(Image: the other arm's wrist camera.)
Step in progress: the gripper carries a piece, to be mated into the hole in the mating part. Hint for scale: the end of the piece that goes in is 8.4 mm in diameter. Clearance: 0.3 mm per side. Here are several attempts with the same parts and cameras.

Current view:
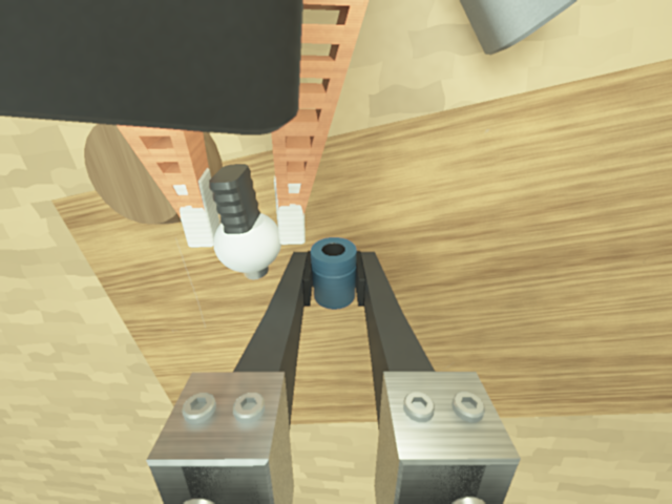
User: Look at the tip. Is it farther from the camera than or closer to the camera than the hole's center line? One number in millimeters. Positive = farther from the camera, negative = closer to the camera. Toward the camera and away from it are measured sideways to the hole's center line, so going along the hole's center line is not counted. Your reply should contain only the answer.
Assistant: -9.7

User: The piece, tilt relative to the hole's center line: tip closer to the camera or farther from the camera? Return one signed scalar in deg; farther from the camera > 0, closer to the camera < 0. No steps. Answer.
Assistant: 0

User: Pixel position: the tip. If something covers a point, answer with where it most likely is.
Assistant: (257, 272)

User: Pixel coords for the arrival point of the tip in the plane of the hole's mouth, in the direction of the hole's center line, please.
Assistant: (257, 272)

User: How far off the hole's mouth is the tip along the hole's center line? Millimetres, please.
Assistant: 0.4 mm

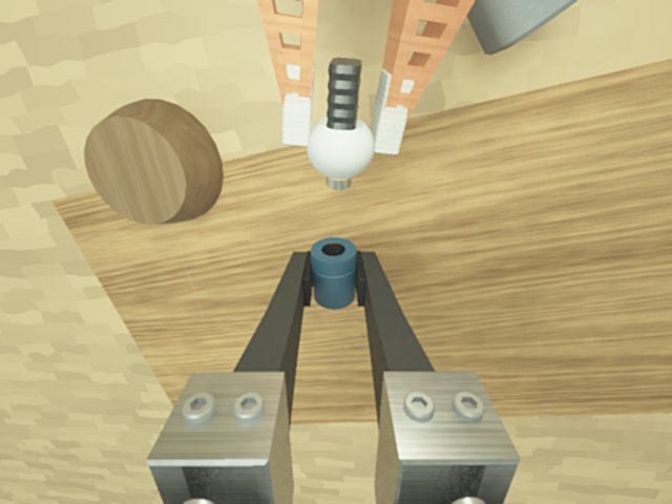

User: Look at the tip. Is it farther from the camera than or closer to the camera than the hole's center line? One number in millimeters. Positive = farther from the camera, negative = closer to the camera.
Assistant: 0.2

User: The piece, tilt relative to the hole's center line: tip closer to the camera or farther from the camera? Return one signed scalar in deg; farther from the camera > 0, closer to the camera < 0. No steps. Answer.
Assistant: 3

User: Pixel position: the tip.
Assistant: (338, 184)

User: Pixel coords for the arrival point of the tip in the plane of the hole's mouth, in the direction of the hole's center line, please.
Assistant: (338, 249)

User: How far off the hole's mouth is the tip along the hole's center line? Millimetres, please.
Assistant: 26.1 mm

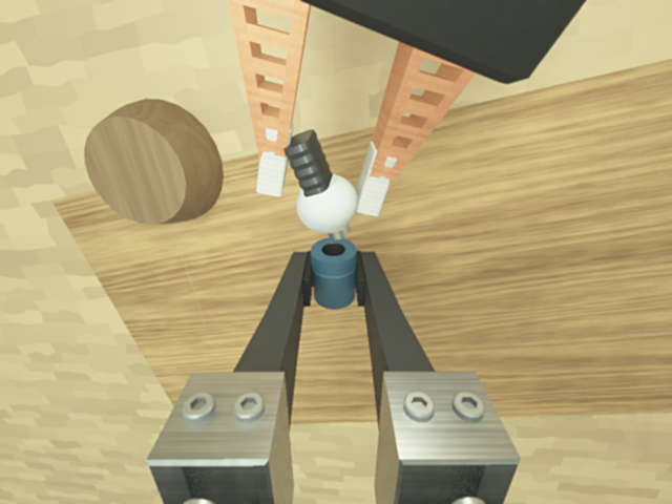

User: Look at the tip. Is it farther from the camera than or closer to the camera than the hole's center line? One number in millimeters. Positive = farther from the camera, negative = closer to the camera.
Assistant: -1.6

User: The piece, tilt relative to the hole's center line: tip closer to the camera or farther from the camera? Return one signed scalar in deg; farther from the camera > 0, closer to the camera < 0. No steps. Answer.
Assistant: 1

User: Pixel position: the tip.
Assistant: (339, 233)

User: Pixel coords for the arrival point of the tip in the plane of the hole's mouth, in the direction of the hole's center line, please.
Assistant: (340, 251)

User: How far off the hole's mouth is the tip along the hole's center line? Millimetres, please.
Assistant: 8.1 mm

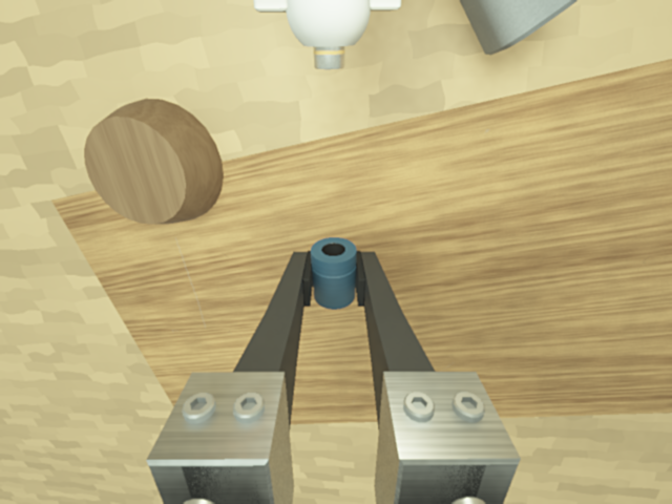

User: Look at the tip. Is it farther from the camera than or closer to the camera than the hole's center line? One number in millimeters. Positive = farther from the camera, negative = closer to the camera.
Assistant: 0.0

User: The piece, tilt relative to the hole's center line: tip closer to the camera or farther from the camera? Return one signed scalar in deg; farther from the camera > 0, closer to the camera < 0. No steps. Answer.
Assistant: 0

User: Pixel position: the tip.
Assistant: (329, 68)

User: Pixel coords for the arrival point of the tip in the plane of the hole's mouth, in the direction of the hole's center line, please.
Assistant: (333, 249)

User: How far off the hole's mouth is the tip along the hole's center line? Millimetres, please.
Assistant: 60.2 mm

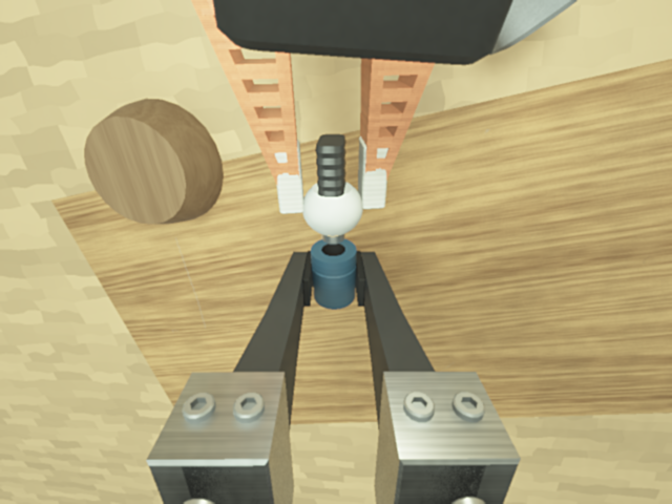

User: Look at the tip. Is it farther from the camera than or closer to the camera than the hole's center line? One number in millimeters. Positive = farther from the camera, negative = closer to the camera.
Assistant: 0.0

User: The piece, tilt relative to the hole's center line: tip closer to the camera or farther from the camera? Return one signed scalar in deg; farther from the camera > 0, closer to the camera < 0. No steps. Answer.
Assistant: 0

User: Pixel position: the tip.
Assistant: (333, 238)

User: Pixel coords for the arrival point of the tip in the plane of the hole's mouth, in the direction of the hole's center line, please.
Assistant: (333, 249)

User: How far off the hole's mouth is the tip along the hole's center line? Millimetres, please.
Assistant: 5.0 mm

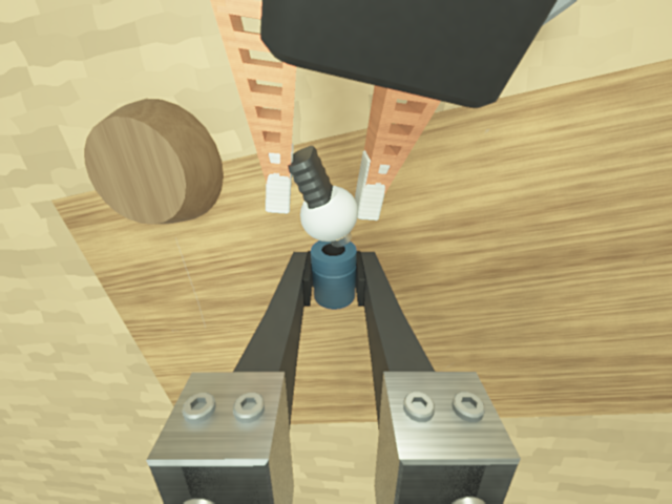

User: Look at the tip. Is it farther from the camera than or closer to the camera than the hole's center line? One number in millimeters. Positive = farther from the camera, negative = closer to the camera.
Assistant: 3.1

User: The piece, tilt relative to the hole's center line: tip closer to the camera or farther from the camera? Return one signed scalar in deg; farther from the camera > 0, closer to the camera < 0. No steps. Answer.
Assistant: 2

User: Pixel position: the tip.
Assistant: (342, 240)

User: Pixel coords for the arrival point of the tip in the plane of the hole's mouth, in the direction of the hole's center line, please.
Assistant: (342, 244)

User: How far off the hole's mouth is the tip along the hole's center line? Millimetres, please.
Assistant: 2.1 mm

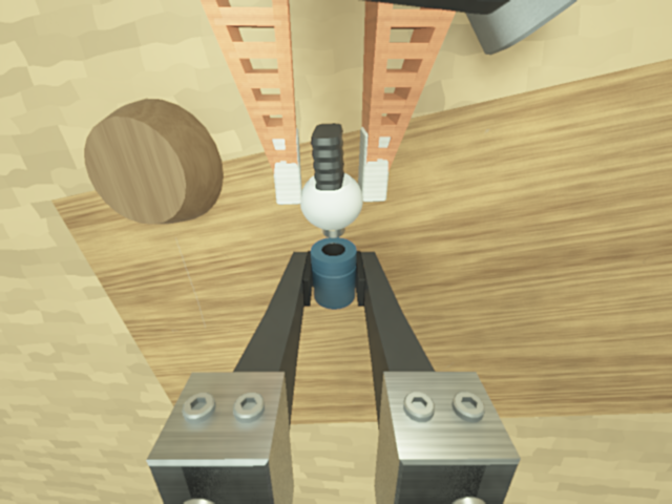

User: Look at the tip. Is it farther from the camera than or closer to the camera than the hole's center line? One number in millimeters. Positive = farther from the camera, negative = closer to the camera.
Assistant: -1.6

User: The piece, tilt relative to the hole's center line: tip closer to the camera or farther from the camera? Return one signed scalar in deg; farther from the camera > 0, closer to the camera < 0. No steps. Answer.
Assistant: 3

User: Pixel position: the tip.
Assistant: (333, 231)

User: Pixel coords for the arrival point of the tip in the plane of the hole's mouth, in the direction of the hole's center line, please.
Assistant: (334, 251)

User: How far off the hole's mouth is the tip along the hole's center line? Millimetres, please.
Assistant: 8.8 mm

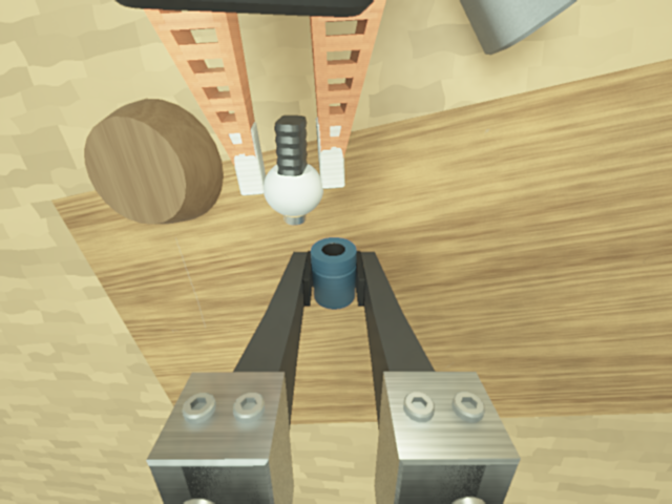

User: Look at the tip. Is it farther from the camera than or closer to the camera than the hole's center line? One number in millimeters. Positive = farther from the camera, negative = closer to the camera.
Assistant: 6.9

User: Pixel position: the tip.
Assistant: (295, 219)

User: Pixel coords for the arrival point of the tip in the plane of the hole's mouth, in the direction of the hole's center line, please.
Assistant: (297, 241)

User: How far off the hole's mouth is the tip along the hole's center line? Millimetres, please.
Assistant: 9.8 mm
